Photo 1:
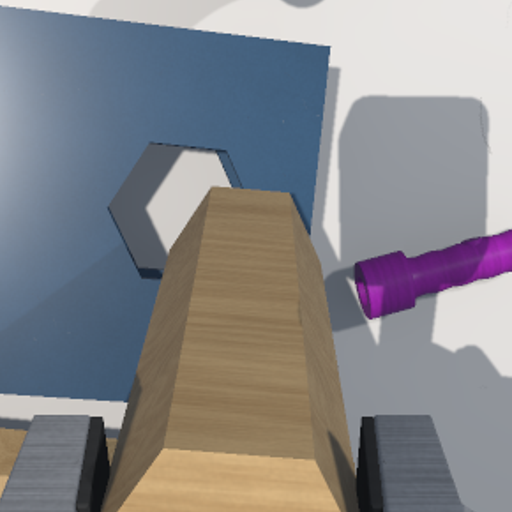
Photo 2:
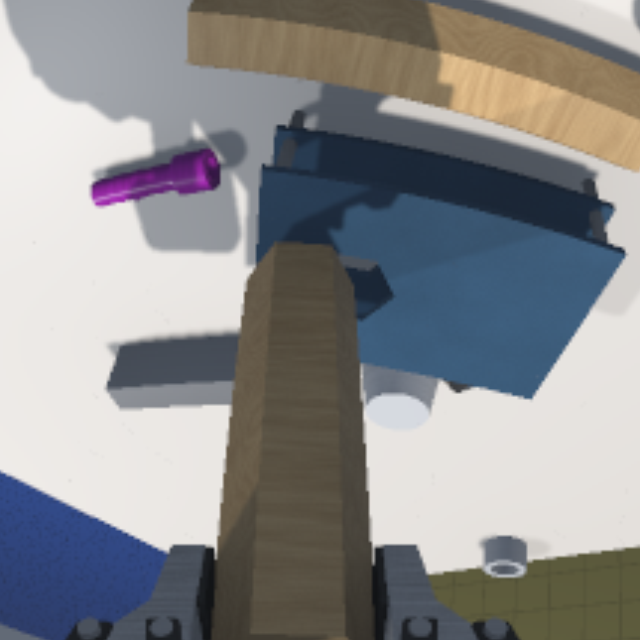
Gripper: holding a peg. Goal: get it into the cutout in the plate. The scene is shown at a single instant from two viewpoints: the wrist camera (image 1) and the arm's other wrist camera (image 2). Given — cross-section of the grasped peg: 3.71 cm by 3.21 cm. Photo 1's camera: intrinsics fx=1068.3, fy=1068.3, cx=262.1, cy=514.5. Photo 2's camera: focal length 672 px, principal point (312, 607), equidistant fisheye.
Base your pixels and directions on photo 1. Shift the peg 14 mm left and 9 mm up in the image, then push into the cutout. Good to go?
No. Swing the peg's back end 7.8 degrees right and 10.8 degrees up in the image, pivoting on its tip. Then make that move, and push it straight in.
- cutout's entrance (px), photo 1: (183, 215)
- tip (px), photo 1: (245, 256)
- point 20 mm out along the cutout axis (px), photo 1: (189, 219)
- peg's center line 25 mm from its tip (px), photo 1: (243, 287)
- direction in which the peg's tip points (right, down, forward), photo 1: [0.00, -0.49, 0.87]
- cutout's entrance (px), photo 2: (343, 287)
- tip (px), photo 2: (300, 282)
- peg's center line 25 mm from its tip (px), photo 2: (299, 324)
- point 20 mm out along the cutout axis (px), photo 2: (337, 327)
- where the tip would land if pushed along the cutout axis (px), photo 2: (303, 265)
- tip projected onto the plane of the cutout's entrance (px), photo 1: (241, 252)
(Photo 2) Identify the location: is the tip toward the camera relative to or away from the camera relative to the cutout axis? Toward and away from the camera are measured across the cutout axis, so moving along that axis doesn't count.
toward
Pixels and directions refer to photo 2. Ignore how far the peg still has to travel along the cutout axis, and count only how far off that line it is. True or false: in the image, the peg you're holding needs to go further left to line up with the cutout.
False
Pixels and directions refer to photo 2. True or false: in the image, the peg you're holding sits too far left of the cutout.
True
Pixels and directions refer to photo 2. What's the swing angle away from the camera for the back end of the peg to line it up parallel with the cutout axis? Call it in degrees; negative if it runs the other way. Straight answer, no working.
11.7
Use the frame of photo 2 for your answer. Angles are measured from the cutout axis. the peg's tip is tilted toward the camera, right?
no
